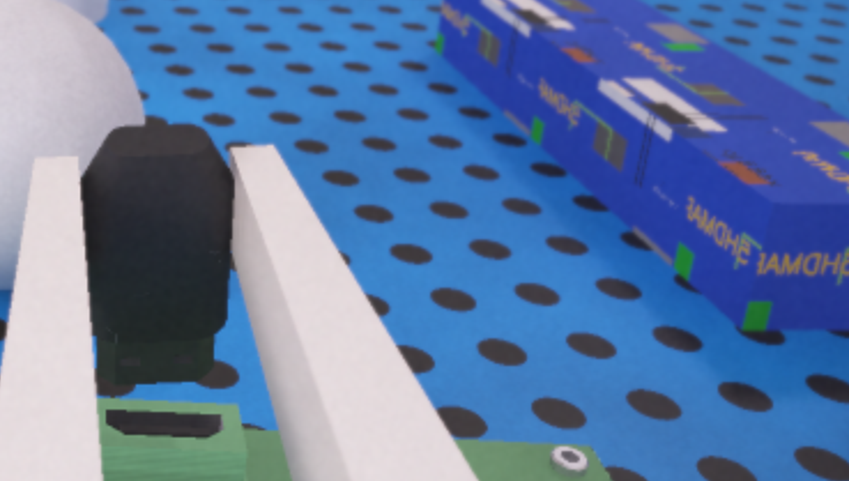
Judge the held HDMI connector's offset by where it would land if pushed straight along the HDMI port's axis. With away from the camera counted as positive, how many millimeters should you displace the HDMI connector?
-1.6 mm
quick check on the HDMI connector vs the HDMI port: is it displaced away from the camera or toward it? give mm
away from the camera, 1.6 mm
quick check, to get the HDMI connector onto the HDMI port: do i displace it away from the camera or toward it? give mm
toward the camera, 1.6 mm
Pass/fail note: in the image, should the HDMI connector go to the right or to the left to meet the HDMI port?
To the right
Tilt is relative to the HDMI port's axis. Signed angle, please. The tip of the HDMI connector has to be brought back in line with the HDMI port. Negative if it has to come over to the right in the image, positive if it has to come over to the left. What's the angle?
3°
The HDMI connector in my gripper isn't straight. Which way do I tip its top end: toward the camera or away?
Away from the camera.
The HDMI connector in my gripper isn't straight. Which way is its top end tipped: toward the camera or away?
Toward the camera.
